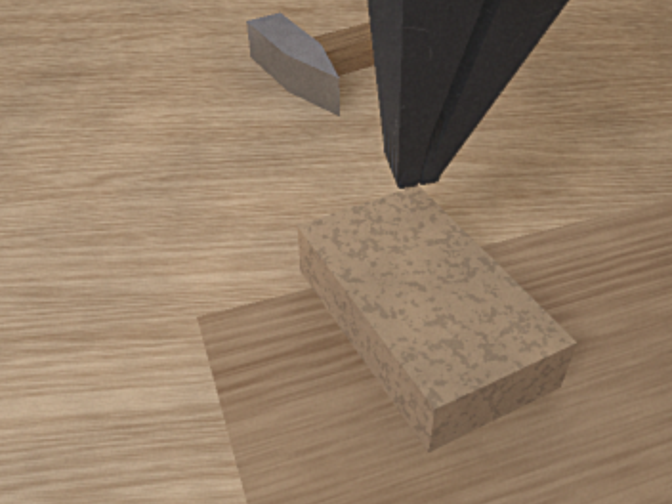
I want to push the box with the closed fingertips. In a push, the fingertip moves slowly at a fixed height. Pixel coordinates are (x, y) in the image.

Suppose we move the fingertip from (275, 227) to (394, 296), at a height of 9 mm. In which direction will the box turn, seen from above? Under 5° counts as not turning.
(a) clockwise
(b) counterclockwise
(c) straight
c

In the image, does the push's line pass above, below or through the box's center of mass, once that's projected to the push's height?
Through it

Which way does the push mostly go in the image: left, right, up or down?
right
